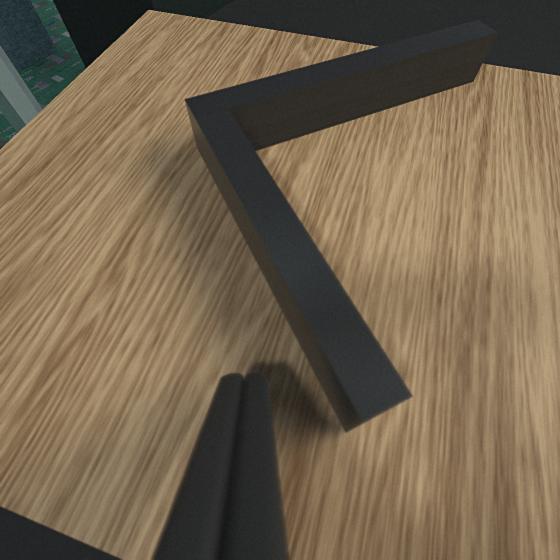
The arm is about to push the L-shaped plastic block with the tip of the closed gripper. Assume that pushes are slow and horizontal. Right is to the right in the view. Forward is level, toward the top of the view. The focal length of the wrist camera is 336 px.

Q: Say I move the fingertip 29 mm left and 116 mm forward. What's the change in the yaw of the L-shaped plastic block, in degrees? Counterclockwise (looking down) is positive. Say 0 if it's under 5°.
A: 0

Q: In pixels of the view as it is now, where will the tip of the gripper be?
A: (194, 123)

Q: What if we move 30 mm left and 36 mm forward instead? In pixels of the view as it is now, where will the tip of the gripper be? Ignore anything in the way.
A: (161, 274)

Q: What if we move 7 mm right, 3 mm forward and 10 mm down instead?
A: (269, 379)
